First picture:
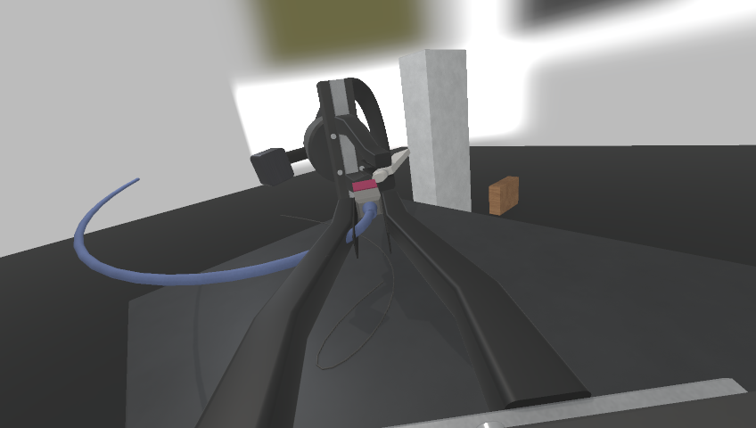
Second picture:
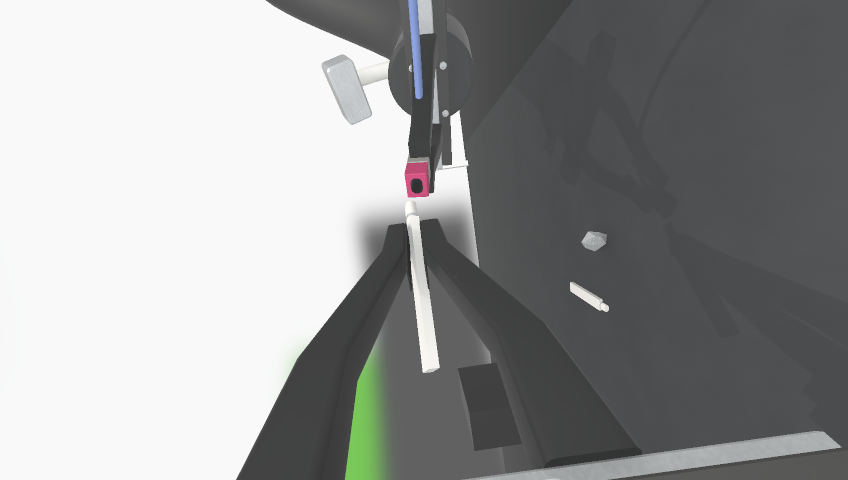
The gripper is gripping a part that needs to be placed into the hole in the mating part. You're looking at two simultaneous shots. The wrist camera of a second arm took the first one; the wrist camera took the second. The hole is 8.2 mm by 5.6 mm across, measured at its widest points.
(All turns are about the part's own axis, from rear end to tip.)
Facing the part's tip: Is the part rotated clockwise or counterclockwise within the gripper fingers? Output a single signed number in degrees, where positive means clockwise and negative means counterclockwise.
-14
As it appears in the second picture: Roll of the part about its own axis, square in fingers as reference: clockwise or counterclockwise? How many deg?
clockwise, 14°
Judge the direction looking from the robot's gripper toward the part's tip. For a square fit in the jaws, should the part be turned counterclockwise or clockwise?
counterclockwise
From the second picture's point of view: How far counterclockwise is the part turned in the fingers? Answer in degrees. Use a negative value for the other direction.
-14
